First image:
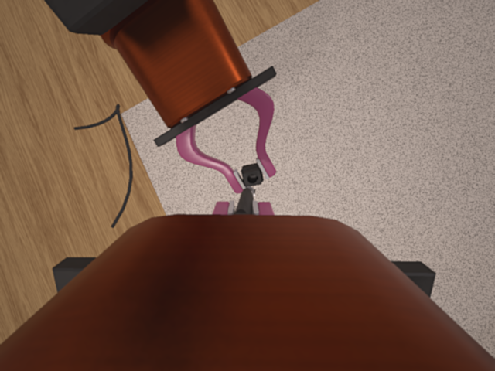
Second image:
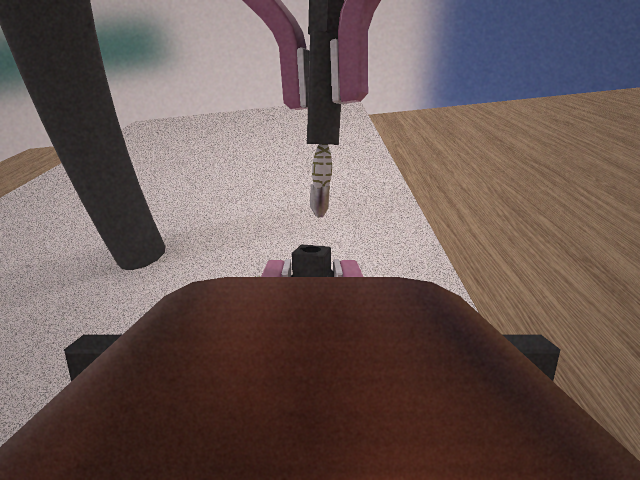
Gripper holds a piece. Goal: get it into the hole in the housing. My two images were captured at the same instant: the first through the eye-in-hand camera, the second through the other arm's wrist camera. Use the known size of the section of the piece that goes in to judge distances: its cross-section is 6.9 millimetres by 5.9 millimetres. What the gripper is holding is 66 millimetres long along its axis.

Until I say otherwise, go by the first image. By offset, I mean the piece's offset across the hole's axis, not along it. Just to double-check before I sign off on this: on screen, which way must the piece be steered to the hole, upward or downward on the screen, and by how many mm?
Upward, 3.8 mm

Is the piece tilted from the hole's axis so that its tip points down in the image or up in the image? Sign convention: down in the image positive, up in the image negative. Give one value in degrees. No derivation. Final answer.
-1

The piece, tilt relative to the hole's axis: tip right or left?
right

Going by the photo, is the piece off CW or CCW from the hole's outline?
It's off 13° CW.

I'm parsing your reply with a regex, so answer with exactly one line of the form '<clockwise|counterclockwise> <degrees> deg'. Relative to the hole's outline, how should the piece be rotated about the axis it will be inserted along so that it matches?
counterclockwise 13 deg

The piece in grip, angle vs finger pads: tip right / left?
right
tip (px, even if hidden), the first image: (249, 188)
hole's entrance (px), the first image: (252, 179)
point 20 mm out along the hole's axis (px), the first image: (251, 186)
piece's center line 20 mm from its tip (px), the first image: (247, 199)
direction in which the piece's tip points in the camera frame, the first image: [0.10, -0.28, 0.95]
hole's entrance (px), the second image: (311, 249)
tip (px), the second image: (319, 216)
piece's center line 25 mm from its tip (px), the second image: (323, 143)
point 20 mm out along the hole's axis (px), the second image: (310, 193)
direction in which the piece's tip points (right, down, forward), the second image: [-0.04, 0.95, 0.30]
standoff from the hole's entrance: 11.3 mm
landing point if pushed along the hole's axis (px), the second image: (320, 246)
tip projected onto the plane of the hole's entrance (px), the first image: (250, 184)

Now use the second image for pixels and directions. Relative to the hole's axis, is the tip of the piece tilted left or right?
left

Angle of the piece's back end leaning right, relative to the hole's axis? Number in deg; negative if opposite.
3
